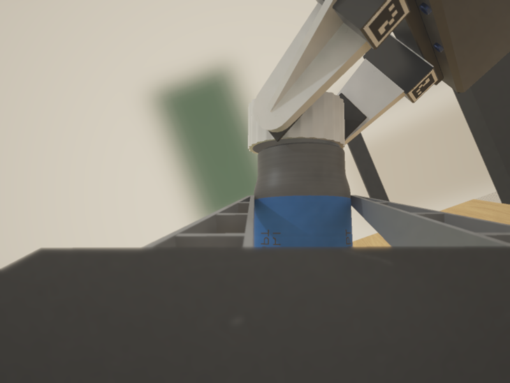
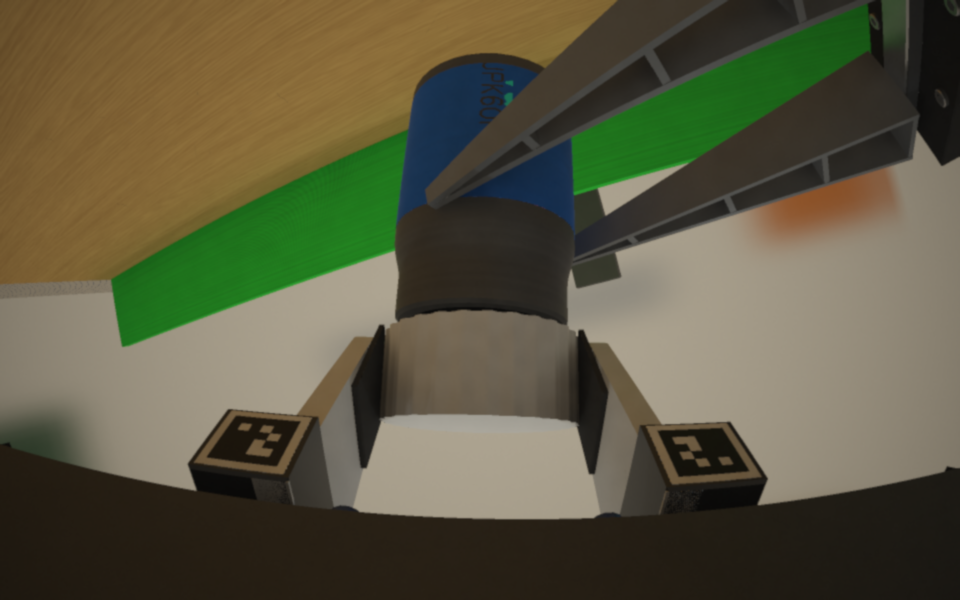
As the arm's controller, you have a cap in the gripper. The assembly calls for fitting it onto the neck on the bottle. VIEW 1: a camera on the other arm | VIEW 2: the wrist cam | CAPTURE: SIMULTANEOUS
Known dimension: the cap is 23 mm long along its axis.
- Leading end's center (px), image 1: [295, 149]
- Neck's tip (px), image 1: [300, 153]
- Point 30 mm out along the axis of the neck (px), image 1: [299, 98]
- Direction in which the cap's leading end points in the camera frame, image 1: [-0.01, 1.00, -0.08]
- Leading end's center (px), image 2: [481, 339]
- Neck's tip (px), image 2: [480, 327]
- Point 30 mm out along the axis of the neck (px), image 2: [475, 442]
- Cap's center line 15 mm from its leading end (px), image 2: [479, 395]
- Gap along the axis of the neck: 3 mm
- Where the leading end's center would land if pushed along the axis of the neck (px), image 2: [481, 329]
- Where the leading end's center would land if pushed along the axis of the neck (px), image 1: [295, 153]

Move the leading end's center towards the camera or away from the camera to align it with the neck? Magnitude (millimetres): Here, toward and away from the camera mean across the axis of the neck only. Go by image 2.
3 mm towards

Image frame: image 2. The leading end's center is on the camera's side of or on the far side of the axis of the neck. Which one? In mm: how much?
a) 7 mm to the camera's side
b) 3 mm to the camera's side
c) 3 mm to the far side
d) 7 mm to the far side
c

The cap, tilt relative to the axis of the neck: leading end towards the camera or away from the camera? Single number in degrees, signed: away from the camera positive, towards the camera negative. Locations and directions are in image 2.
2

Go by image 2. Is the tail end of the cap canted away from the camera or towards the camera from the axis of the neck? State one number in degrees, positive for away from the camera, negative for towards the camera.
-2

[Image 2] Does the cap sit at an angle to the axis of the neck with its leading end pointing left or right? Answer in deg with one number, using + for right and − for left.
-1

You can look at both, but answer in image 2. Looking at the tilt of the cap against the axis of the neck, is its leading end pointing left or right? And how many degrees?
1° left
